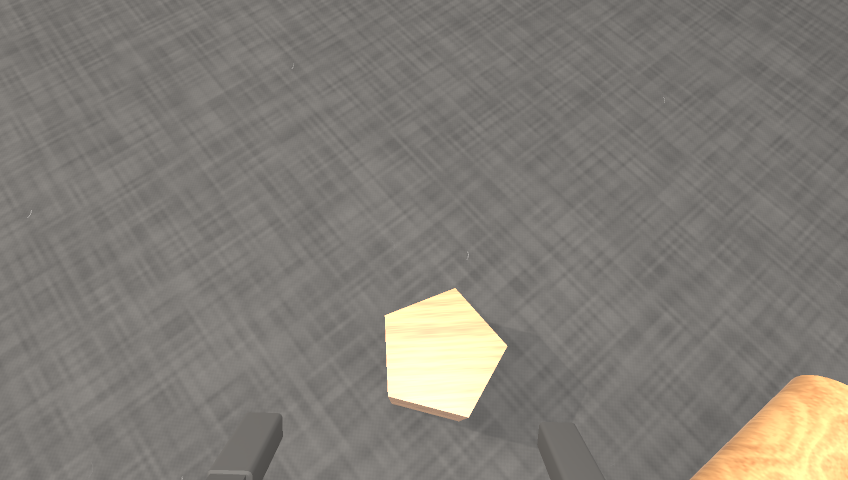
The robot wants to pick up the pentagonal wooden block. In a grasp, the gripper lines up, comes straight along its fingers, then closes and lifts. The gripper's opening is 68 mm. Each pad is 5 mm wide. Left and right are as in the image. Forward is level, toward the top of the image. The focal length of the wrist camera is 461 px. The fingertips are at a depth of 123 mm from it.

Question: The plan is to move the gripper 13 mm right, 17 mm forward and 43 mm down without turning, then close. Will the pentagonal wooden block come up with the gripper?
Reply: No
